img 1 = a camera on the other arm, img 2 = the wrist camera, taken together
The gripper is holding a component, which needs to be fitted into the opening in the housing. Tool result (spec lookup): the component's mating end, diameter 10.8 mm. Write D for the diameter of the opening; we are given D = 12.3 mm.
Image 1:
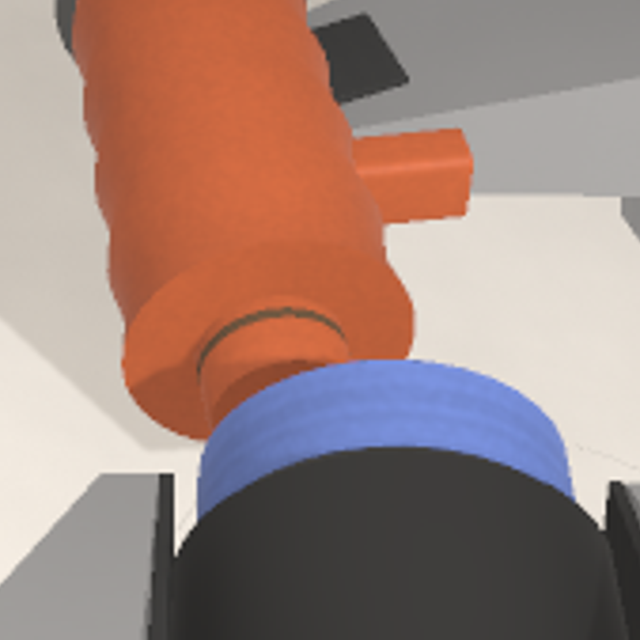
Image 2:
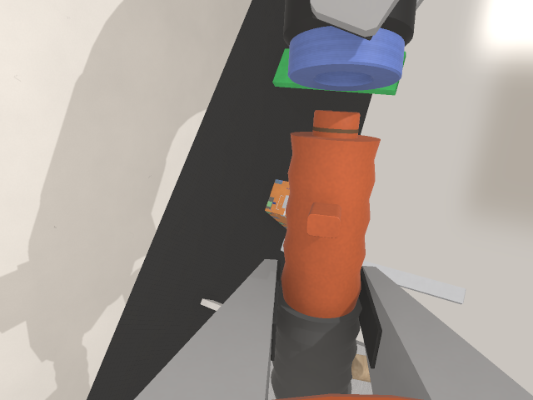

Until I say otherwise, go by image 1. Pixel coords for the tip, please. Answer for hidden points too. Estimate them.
(285, 410)
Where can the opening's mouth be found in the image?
(380, 474)
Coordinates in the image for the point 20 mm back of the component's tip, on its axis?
(236, 216)
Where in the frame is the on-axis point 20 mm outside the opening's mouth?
(363, 256)
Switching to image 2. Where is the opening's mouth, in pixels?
(342, 79)
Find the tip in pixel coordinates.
(337, 111)
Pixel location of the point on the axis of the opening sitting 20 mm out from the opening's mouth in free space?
(336, 171)
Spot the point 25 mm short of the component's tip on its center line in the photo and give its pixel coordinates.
(327, 211)
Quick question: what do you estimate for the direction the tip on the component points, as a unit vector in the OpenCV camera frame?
[0.05, -0.96, -0.26]
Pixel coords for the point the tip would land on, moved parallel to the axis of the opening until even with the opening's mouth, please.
(339, 85)
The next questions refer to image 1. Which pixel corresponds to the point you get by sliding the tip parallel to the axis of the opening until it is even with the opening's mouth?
(287, 480)
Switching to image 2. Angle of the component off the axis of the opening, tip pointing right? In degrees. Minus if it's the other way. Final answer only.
1
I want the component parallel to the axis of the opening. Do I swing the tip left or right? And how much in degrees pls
1° left
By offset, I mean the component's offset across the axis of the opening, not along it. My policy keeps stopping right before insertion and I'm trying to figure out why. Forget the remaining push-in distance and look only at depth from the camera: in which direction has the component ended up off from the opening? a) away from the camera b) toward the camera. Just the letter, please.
a
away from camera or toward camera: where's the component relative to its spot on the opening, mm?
away from camera, 6.2 mm
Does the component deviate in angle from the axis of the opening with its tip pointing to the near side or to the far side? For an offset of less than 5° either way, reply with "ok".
Near side
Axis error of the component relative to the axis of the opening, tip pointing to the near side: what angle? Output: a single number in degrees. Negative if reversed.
10
